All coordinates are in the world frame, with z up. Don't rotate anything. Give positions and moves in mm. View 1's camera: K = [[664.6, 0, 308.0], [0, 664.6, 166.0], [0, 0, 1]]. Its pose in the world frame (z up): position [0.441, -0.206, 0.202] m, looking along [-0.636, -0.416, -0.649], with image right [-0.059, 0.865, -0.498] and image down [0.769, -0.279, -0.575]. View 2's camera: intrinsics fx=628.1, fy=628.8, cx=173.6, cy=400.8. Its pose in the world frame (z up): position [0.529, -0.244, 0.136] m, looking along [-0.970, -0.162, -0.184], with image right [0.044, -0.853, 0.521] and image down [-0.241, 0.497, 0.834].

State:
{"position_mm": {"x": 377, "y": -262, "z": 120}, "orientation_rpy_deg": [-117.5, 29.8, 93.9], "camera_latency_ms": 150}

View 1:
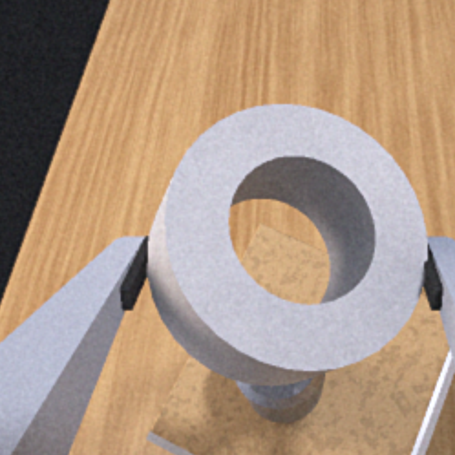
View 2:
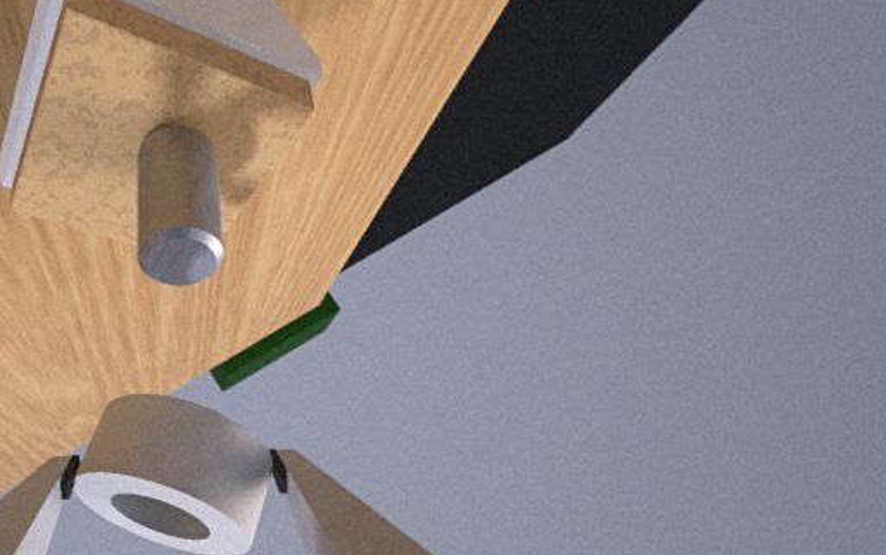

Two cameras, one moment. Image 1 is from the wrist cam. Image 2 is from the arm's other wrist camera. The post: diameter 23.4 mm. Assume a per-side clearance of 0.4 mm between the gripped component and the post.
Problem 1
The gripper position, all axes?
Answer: {"x": 377, "y": -262, "z": 120}
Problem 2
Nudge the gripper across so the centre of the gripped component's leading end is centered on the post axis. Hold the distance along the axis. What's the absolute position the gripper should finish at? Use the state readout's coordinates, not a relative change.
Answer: {"x": 385, "y": -262, "z": 118}
